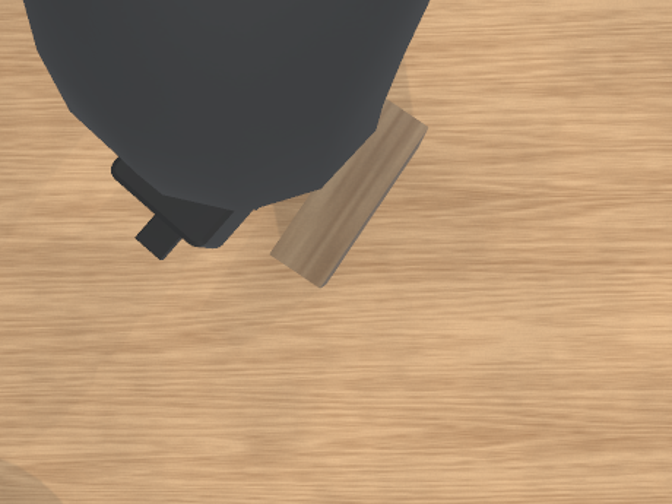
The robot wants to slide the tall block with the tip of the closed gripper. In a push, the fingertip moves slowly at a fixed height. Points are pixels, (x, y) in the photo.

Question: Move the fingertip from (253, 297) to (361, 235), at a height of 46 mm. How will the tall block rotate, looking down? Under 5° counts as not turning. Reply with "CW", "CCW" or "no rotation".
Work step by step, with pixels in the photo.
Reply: In the photo, it goes mostly right.
The center of mass is at (350, 196).
The push's line passes below the center of mass.
Pushing right, below the center of mass, turns it counterclockwise.
Answer: CCW
